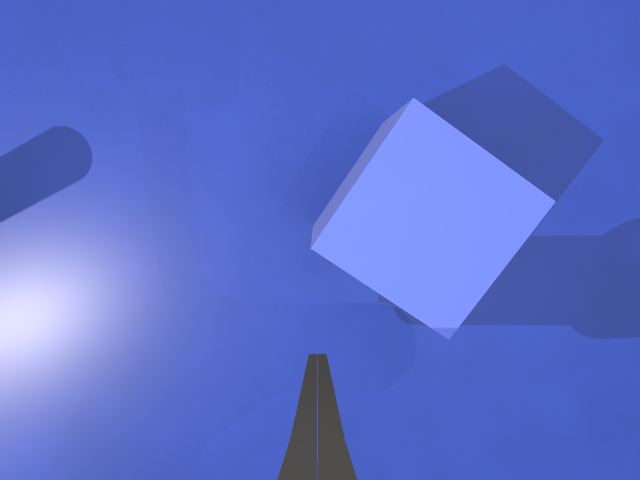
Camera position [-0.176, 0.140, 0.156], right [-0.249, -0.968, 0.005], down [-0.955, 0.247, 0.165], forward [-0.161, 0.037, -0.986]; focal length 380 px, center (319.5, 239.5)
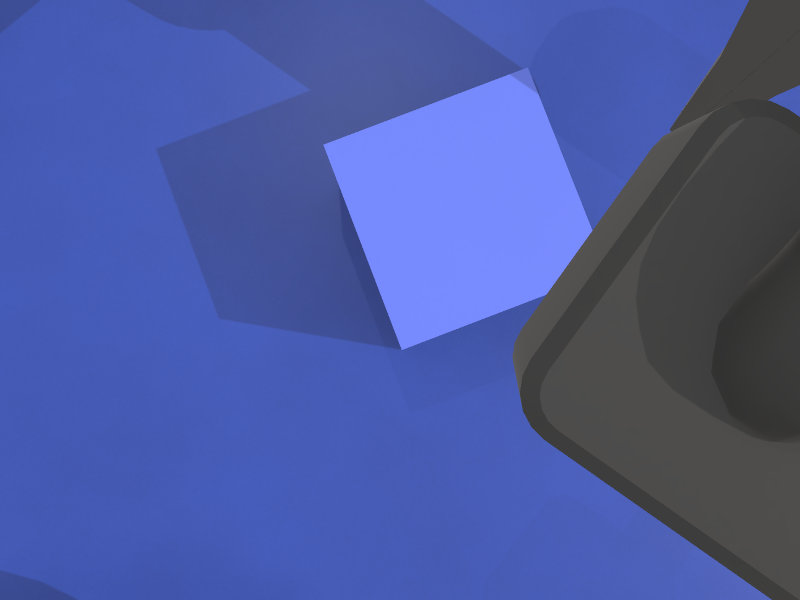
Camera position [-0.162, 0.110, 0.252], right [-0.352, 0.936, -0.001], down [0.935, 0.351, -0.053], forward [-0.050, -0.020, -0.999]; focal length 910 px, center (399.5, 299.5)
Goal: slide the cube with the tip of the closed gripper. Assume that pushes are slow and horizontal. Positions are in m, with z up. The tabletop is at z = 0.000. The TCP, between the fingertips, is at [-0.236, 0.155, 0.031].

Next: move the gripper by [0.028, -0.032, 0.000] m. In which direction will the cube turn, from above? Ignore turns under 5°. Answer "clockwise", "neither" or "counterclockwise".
neither

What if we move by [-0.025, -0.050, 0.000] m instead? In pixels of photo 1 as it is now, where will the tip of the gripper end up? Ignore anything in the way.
[469, 386]

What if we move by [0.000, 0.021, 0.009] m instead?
[254, 386]

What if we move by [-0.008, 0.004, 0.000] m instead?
[312, 380]

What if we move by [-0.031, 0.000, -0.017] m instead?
[336, 406]

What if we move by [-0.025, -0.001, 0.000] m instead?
[338, 419]

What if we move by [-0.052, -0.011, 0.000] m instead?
[382, 477]
